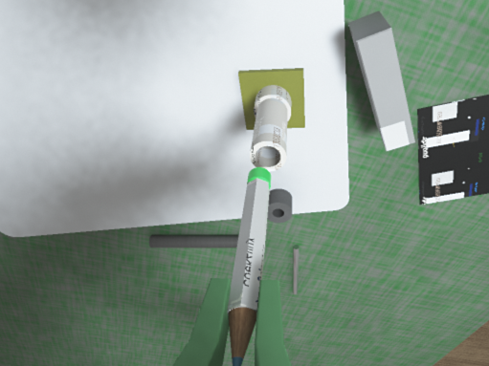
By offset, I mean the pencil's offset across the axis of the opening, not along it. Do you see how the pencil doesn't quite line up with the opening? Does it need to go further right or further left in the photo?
It needs to go further right.

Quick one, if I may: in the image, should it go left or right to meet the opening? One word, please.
right

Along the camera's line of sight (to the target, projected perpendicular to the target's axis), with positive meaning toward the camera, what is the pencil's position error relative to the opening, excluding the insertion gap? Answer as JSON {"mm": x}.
{"mm": -3.7}

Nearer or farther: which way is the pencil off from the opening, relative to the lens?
Farther
